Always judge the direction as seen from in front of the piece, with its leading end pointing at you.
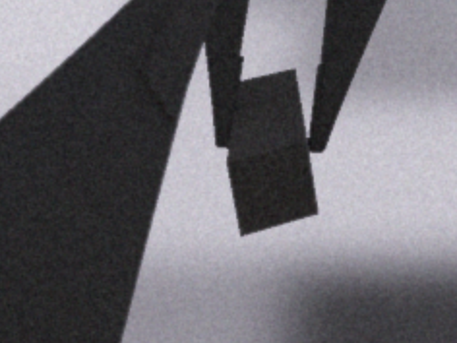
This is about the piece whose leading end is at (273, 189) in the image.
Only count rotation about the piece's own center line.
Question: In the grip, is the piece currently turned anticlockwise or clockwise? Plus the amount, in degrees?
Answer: 18° anticlockwise
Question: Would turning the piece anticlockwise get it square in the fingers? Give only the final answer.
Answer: No
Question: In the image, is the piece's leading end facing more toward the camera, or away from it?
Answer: Toward
